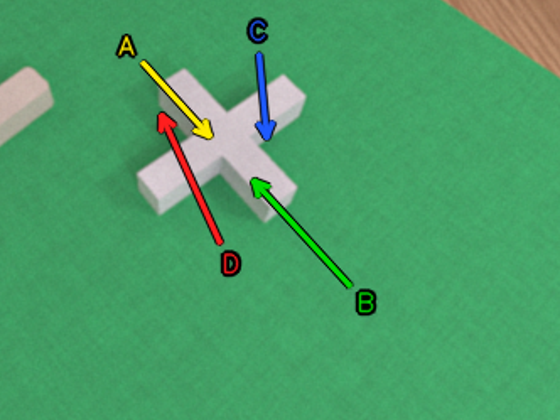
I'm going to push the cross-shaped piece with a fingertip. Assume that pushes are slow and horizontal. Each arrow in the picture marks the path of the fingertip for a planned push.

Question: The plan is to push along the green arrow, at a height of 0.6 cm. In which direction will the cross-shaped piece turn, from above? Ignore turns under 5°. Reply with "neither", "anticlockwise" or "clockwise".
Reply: neither
